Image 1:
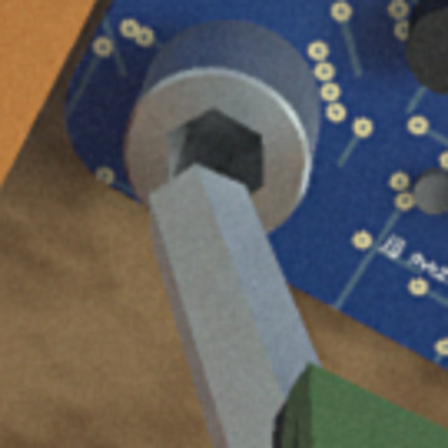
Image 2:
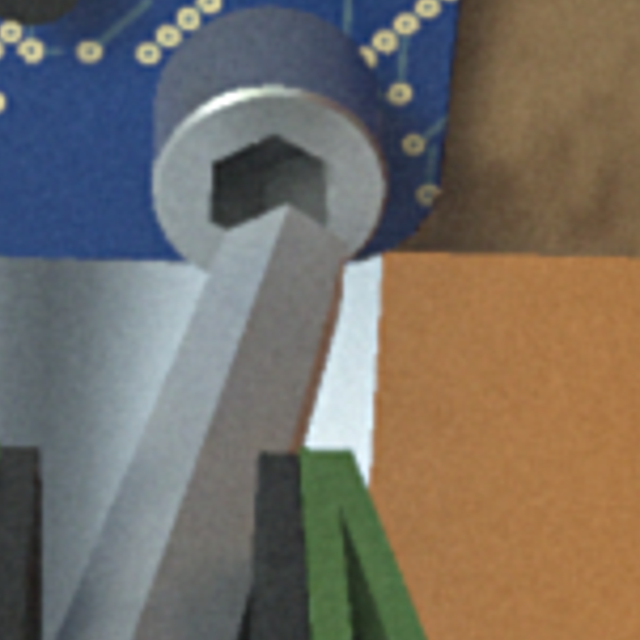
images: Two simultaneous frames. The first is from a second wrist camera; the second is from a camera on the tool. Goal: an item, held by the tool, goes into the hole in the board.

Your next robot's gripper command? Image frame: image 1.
Swing the item's tail end 15 degrees left and 6 degrees away from the camera, pivoting on its tip. Shift the item 0.7 mm toward the camera. Then guide it straight in.
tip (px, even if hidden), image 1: [197, 213]
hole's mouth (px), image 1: [215, 160]
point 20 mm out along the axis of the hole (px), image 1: [182, 267]
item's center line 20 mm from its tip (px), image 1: [237, 325]
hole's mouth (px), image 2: [270, 193]
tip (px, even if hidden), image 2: [285, 267]
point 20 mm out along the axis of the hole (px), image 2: [279, 361]
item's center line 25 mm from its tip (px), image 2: [236, 409]
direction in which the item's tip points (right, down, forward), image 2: [0.15, -0.42, 0.89]
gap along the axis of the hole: 9.2 mm
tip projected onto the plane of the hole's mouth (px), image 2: [281, 193]
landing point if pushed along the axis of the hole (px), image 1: [211, 166]
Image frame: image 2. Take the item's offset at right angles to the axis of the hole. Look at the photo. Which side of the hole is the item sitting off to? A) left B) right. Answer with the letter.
B
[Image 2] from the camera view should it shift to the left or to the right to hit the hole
to the left
